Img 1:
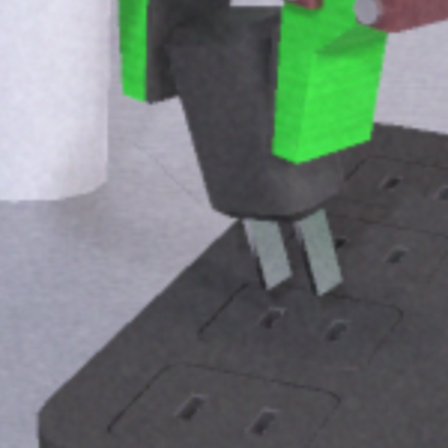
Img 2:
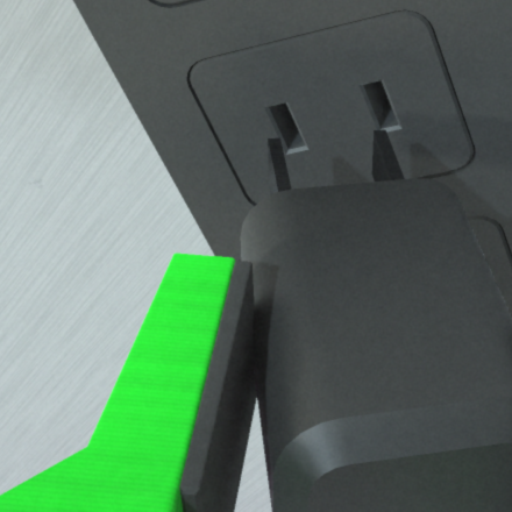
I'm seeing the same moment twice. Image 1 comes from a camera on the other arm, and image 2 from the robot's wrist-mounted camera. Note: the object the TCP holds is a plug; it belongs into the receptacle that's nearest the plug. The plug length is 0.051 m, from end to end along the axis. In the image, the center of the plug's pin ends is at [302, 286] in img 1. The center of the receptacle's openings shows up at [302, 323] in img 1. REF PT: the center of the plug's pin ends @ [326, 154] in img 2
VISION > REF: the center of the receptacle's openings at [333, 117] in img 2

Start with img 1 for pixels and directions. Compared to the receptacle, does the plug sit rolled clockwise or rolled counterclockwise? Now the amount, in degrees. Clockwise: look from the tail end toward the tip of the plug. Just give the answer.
20.6 deg clockwise
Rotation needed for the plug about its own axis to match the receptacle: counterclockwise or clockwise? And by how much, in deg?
20.6 deg counterclockwise
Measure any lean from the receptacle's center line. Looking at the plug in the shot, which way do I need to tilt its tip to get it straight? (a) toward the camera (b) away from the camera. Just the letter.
b
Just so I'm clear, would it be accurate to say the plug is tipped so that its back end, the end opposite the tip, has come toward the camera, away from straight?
No
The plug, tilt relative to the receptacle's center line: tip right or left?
right
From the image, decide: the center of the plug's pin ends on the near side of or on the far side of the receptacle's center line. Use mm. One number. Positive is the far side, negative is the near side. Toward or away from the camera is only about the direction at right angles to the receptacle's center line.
-0.2
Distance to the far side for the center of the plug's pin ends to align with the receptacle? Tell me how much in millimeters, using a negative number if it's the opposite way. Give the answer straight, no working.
+0.2
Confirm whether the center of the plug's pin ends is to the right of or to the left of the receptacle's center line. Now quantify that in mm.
0.1 mm left
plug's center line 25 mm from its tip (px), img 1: [267, 158]
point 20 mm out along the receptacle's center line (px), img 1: [304, 225]
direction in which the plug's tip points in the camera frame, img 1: [0.17, 0.91, 0.39]
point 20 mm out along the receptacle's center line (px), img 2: [315, 225]
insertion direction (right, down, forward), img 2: [0.06, -0.56, 0.83]
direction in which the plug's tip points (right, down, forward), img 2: [-0.20, -0.48, 0.86]
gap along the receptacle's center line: 7.7 mm
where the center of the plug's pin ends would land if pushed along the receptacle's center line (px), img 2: [332, 116]
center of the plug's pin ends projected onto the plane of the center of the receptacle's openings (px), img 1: [302, 324]
